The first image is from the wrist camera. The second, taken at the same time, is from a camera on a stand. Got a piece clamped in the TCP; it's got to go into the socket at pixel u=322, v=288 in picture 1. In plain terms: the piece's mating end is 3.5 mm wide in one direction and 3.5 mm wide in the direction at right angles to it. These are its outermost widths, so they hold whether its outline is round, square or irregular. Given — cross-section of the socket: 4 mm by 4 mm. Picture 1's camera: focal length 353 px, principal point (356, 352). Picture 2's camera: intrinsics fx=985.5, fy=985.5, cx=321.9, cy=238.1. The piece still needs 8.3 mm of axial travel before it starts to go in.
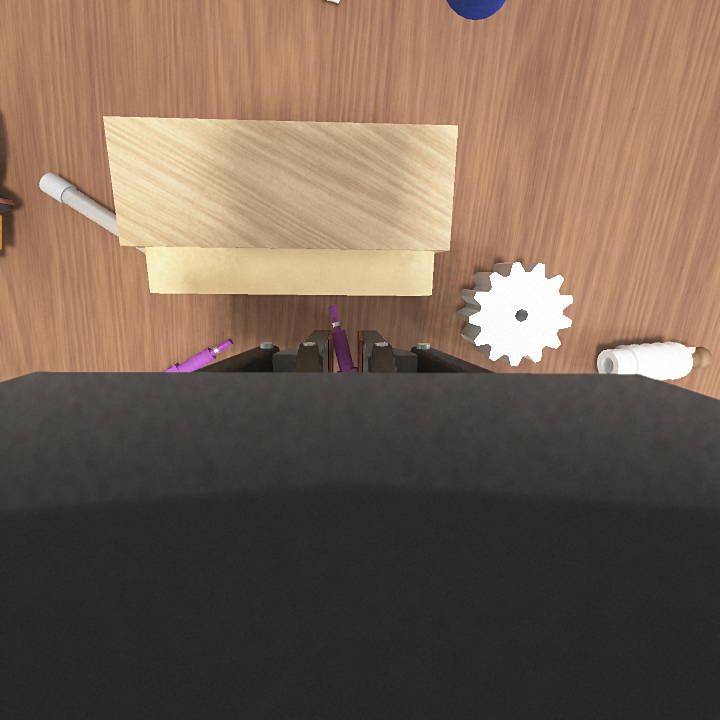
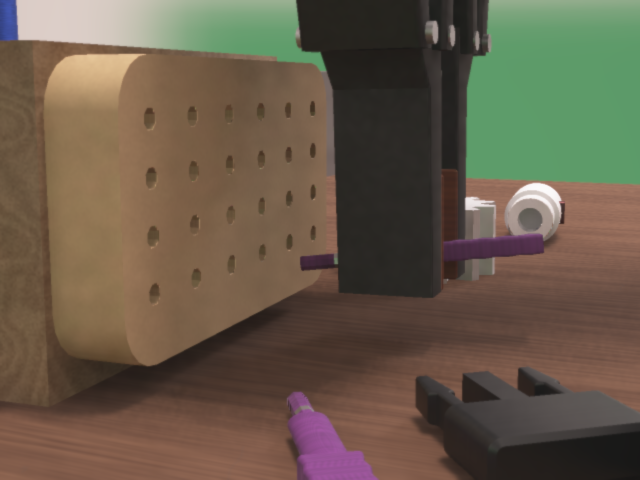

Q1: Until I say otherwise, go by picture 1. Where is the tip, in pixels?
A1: (331, 305)

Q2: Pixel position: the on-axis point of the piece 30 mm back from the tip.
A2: (345, 364)

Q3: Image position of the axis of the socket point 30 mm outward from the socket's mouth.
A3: (323, 350)

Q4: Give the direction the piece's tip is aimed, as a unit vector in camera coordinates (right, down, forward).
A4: [-0.23, -0.97, -0.12]

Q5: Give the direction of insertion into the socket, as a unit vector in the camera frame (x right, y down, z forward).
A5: [0.01, -0.97, -0.22]

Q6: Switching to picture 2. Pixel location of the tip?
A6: (301, 263)

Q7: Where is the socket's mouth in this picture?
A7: (262, 252)

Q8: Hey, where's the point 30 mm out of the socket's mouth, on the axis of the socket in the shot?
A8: (382, 260)

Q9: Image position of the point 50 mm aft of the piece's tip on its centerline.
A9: (511, 245)

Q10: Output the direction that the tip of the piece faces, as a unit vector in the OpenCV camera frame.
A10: [-0.99, 0.09, 0.13]

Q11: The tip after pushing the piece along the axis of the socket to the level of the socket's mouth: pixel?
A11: (269, 261)

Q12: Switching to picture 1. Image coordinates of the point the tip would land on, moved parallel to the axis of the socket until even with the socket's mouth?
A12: (331, 288)

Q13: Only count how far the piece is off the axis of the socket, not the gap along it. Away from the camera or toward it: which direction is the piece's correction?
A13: Toward the camera.

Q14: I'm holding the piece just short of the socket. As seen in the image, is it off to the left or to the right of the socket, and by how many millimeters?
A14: To the right, 4.3 mm

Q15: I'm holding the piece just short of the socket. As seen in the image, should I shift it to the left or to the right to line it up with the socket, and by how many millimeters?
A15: To the left, 4.3 mm

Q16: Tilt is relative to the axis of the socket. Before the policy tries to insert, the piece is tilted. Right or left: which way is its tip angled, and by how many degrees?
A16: Left, 13 degrees

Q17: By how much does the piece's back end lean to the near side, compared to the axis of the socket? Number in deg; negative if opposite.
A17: 7

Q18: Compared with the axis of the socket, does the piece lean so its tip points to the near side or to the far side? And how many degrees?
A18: far side, 7°

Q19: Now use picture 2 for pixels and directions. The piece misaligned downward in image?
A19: Yes

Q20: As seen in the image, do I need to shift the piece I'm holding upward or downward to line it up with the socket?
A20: upward

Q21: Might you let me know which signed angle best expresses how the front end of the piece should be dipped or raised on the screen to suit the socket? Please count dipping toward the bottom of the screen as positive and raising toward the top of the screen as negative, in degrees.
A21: -8°
